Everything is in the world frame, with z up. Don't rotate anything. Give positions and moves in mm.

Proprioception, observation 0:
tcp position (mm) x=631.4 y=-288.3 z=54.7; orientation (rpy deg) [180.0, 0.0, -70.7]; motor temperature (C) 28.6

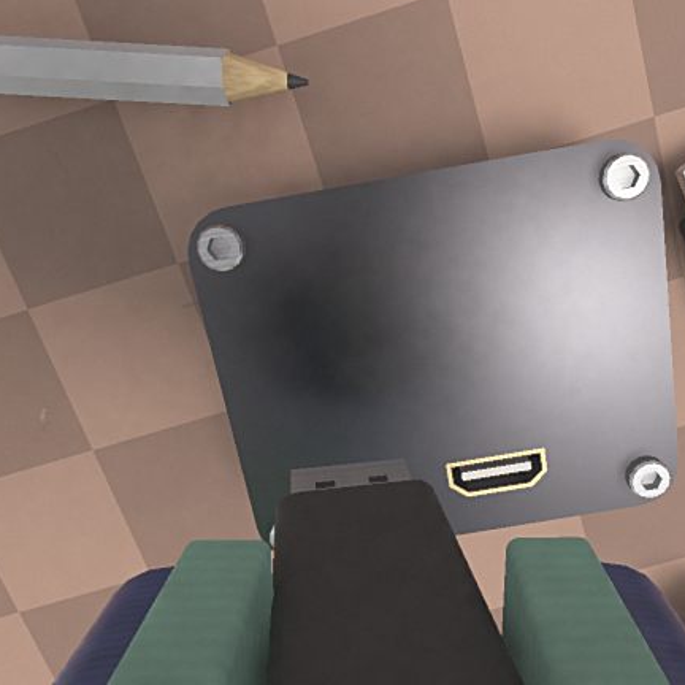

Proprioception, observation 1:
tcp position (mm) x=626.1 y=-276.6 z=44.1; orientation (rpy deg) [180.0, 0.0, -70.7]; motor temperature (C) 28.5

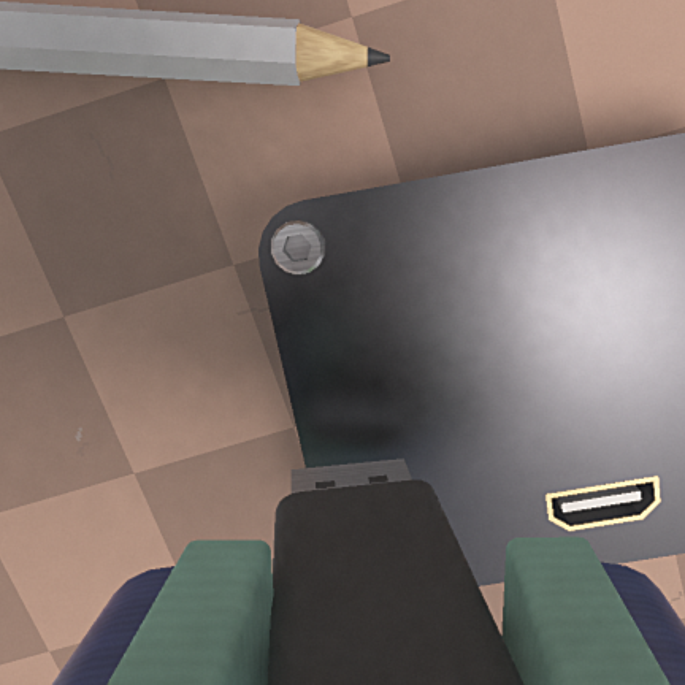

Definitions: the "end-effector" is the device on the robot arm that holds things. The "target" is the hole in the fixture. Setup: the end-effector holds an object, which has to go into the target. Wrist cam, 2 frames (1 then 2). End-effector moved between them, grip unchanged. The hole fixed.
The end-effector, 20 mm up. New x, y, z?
x=626.1 y=-276.6 z=64.1
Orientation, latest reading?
[180.0, 0.0, -70.7]
